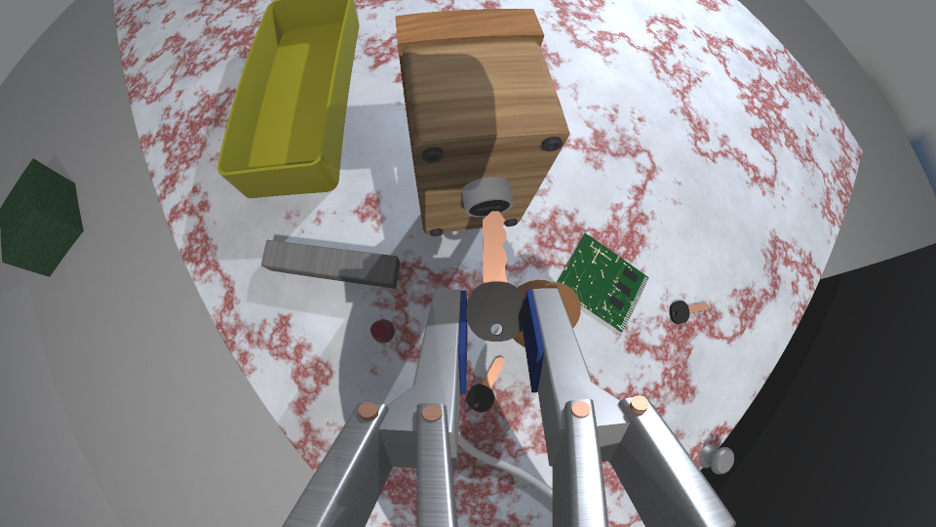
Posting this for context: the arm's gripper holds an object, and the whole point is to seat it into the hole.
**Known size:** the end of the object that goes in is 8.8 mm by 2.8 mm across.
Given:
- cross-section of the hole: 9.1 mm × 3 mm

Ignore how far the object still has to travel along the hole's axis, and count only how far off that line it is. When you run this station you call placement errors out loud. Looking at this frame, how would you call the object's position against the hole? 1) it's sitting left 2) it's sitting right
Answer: 2

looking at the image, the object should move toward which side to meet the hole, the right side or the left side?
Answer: the left side

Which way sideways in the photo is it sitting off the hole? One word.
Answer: right

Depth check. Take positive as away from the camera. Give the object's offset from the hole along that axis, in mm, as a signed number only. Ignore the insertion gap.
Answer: -1.6

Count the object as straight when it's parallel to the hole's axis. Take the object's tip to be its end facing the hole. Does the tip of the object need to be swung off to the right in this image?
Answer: No.

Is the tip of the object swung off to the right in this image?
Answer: Yes.

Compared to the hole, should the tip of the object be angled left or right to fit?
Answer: Left.

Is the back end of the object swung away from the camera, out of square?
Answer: Yes

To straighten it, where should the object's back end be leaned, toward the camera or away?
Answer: It should be leaned toward the camera.

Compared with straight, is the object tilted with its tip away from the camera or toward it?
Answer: It's tilted with its tip toward the camera.
